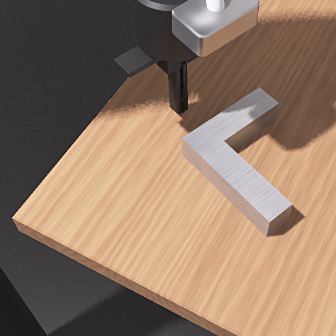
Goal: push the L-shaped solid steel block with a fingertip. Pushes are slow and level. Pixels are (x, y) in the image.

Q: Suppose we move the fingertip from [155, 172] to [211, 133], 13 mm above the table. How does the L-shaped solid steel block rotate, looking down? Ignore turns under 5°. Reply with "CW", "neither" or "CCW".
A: CW
